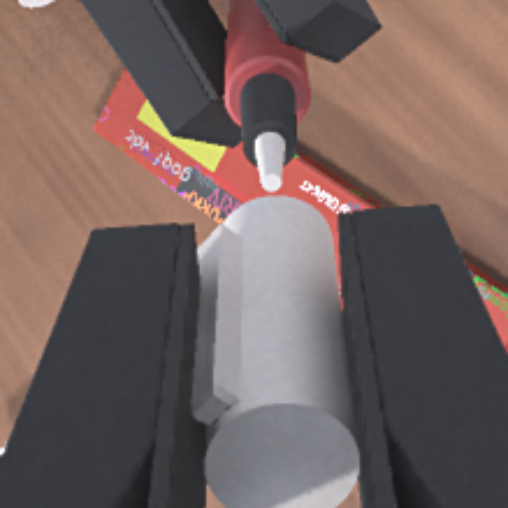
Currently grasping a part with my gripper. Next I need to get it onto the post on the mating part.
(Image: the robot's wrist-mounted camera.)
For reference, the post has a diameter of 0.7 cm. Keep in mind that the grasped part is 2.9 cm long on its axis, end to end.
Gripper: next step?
It's lined up and straight, so push it straight on.
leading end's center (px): (275, 244)
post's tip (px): (271, 182)
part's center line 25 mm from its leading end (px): (281, 426)
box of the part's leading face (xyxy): [217, 194, 332, 292]
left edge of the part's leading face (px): (217, 247)
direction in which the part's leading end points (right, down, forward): [-0.04, -0.36, 0.93]
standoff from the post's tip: 11.6 mm
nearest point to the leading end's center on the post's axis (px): (274, 242)
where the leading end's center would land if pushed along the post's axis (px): (272, 184)
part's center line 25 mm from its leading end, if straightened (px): (283, 426)
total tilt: 0°
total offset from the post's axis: 0.2 mm
